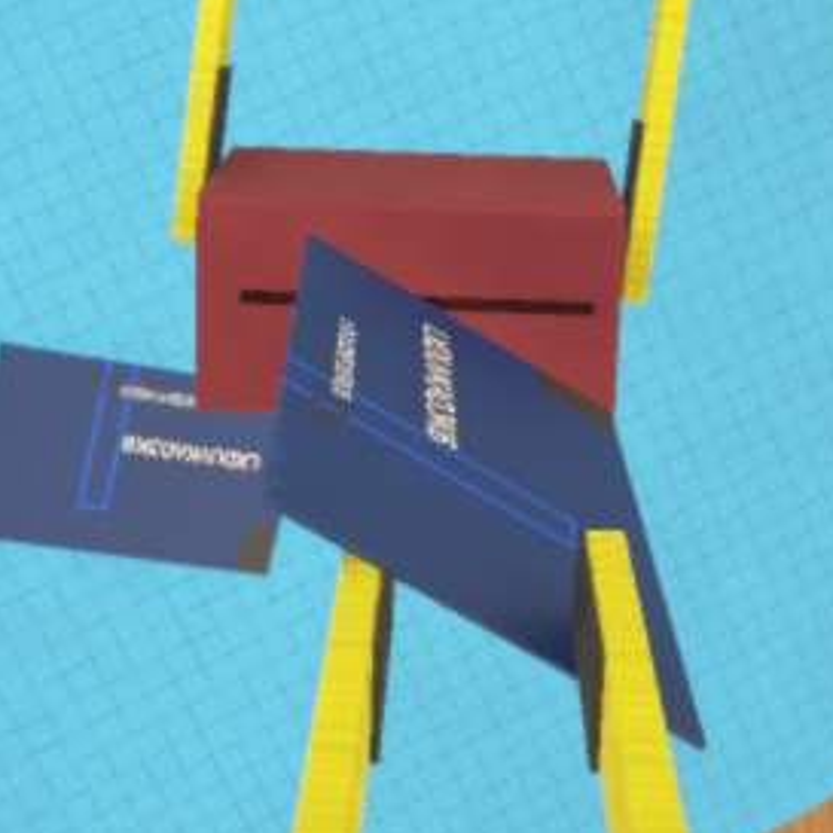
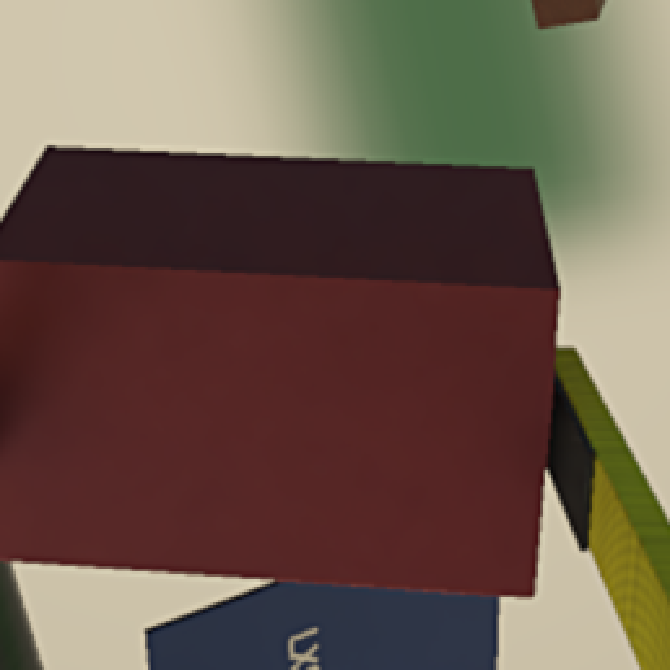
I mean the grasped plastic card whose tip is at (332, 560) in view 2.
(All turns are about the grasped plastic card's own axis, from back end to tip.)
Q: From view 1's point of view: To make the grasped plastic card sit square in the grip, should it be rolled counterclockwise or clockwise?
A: Counterclockwise
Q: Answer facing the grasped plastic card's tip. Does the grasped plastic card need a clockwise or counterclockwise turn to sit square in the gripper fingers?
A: Clockwise
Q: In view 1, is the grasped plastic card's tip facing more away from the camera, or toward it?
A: Away
